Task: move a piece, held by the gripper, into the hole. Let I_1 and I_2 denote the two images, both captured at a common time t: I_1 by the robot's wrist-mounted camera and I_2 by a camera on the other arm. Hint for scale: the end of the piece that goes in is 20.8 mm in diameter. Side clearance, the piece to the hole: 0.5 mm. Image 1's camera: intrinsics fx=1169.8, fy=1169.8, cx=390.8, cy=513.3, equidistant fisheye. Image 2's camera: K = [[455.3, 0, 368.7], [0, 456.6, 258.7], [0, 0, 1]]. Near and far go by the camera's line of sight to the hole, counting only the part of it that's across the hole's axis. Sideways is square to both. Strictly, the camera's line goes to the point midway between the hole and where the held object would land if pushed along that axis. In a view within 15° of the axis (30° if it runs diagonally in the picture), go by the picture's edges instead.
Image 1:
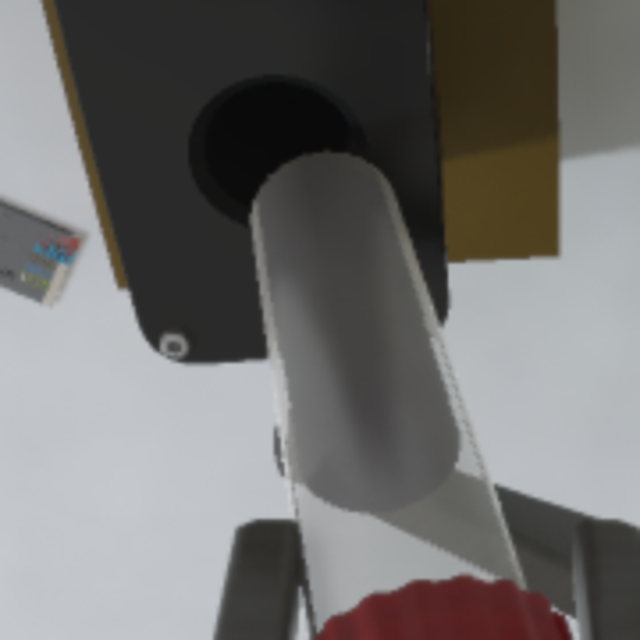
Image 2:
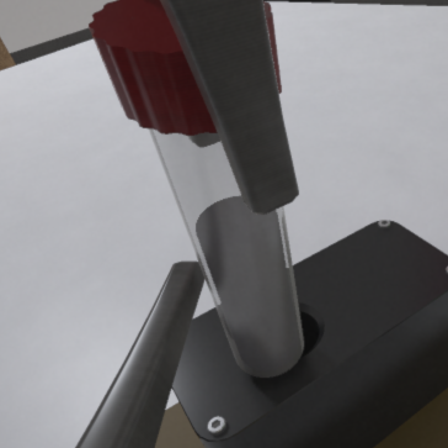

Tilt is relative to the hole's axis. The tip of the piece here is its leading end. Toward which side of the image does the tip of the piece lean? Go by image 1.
Left

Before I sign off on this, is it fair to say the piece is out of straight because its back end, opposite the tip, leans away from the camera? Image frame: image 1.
No

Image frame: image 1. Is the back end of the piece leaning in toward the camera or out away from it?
toward

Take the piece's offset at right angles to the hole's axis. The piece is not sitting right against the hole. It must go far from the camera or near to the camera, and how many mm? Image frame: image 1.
Near to the camera, by 6.1 mm.

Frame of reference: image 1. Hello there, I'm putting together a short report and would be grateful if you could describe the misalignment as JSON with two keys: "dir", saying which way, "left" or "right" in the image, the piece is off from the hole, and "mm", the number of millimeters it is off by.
{"dir": "right", "mm": 7.6}

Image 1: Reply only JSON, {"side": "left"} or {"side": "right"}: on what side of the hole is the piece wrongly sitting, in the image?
{"side": "right"}
